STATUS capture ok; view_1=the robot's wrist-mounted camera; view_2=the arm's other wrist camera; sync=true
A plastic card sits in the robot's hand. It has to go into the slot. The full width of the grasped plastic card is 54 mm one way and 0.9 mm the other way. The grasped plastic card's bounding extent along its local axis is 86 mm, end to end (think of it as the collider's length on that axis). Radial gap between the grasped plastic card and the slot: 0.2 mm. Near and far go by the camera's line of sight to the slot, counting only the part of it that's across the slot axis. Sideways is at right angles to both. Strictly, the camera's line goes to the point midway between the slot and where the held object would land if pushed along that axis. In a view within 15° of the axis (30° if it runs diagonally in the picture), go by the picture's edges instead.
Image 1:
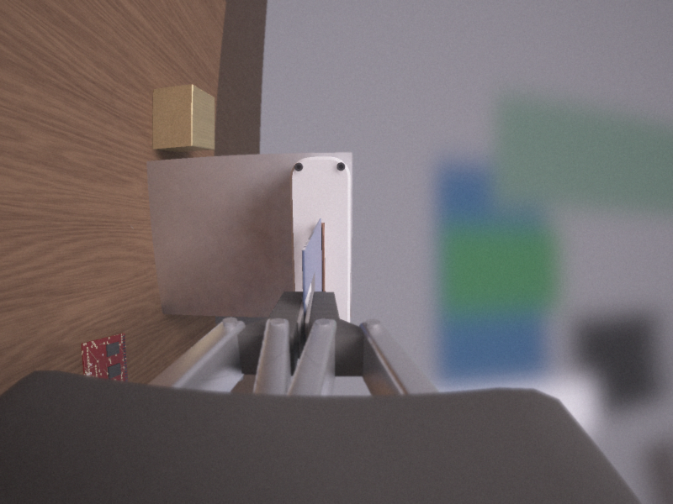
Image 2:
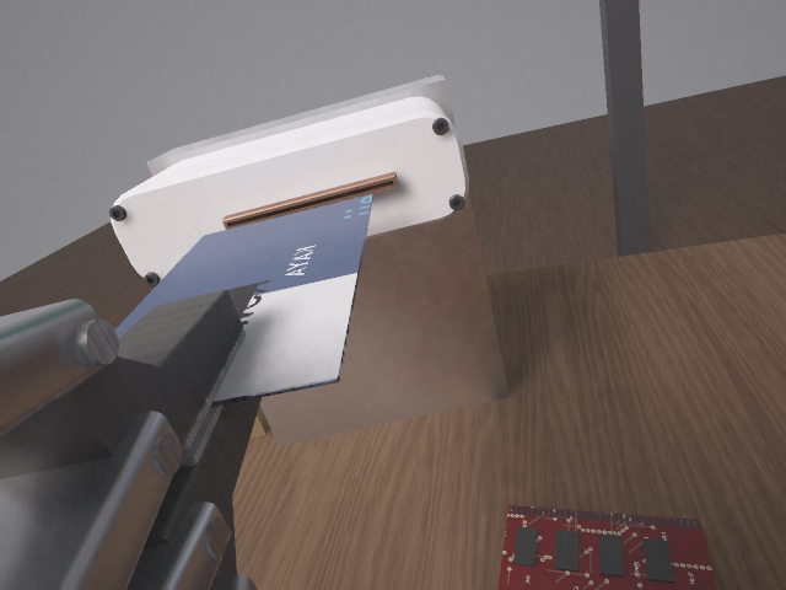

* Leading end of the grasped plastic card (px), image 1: [320, 265]
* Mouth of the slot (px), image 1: [321, 271]
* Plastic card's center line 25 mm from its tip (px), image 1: [317, 277]
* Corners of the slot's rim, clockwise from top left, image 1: [319, 227], [321, 227], [323, 311], [321, 311]
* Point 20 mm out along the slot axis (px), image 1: [320, 282]
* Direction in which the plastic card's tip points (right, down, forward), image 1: [0.03, -0.21, 0.98]
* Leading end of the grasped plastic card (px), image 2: [286, 216]
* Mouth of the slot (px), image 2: [308, 204]
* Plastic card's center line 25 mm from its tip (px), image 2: [266, 250]
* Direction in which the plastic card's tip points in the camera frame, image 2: [0.02, -0.47, 0.88]
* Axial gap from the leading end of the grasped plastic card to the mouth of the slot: 8.0 mm
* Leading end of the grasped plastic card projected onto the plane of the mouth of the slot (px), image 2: [290, 208]
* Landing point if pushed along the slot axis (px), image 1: [321, 261]
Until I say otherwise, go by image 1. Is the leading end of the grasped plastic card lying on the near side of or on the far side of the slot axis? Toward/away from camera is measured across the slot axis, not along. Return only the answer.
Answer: Near side
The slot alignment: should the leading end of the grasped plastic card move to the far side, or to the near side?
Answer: Far side
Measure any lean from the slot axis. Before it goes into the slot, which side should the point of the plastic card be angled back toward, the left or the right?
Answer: It should be angled back toward the left.
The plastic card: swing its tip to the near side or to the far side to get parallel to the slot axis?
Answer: Near side
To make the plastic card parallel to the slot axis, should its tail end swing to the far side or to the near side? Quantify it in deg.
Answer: 2° to the far side
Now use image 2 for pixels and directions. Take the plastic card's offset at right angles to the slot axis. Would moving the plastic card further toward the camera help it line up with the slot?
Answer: Yes
